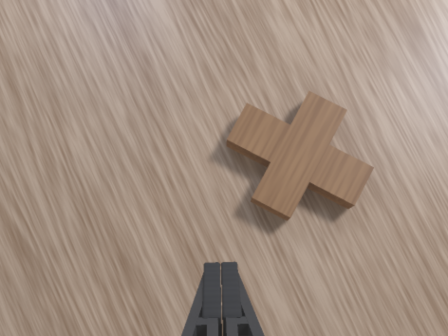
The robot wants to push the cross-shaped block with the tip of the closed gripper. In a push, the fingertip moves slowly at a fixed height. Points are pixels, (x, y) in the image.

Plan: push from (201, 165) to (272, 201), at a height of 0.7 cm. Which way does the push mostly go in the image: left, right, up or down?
right

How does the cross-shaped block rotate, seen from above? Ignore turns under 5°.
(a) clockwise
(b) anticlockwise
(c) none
b
